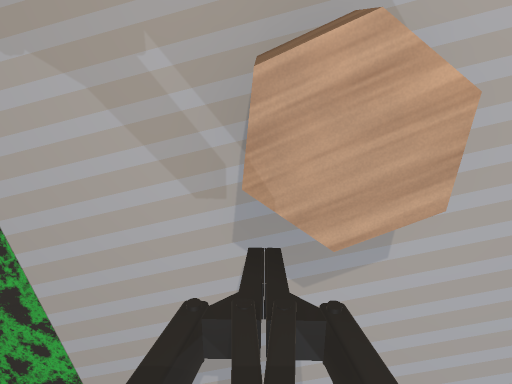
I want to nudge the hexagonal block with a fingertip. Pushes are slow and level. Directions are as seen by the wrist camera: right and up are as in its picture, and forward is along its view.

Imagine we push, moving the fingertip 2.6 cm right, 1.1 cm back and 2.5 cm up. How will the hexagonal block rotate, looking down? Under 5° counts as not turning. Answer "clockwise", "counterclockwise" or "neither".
counterclockwise

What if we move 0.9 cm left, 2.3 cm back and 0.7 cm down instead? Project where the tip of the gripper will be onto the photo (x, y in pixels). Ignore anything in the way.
(239, 297)
